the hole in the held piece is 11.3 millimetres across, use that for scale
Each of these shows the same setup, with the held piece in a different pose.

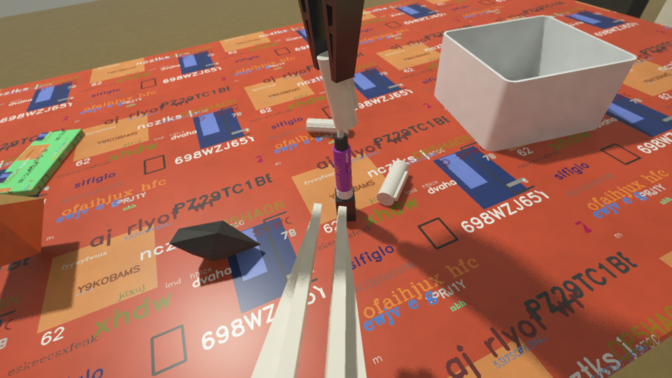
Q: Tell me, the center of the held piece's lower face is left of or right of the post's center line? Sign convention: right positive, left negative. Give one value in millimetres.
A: 4.0

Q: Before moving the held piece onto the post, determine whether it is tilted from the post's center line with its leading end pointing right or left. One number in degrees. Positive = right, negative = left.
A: 9

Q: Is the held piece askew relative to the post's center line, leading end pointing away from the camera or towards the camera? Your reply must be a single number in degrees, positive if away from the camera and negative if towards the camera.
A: -4
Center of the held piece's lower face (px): [346, 124]
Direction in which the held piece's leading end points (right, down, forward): [0.22, 0.74, 0.63]

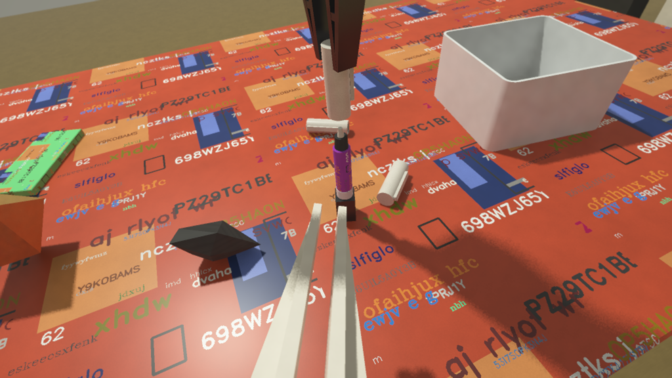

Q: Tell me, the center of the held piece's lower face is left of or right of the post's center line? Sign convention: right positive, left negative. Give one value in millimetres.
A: 0.0

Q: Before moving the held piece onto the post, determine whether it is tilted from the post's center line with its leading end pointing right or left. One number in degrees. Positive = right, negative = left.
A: 0

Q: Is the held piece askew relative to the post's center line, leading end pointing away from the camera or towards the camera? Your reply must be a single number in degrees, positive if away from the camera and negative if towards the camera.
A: 0
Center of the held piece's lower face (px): [339, 114]
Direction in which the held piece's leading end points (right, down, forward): [0.07, 0.71, 0.70]

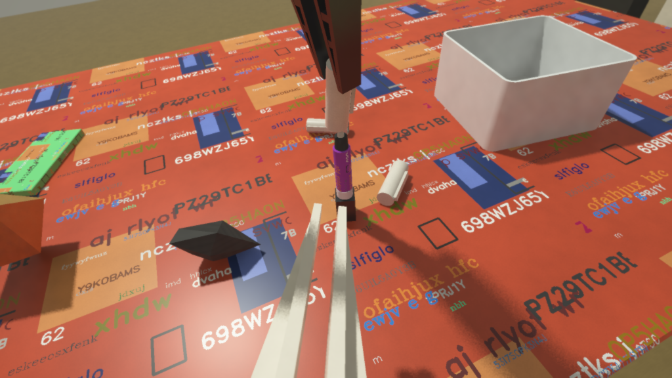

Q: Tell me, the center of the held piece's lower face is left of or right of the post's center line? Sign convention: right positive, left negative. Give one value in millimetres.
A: -2.2

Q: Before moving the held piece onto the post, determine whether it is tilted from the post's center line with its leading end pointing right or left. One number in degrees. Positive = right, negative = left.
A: -6

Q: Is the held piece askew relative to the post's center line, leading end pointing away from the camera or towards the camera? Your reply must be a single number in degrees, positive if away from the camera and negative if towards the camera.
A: 11
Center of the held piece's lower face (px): [336, 124]
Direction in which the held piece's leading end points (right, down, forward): [-0.04, 0.57, 0.82]

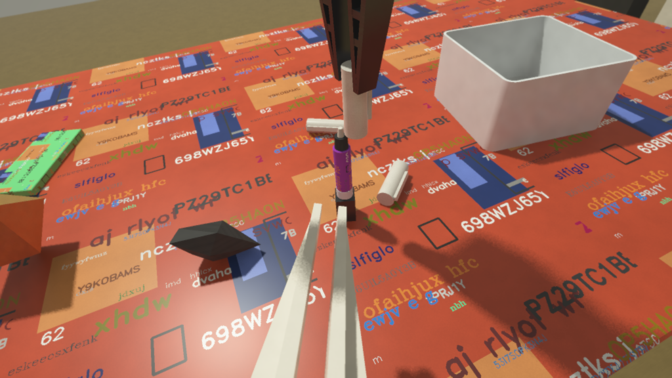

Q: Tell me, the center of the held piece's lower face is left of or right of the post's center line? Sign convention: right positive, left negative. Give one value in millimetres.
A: 10.1

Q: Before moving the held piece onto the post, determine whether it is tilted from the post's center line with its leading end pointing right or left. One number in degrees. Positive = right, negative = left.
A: 0

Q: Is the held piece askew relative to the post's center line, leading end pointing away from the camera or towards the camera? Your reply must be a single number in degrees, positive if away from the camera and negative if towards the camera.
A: 0
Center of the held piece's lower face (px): [356, 132]
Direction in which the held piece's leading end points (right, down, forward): [0.06, 0.70, 0.71]
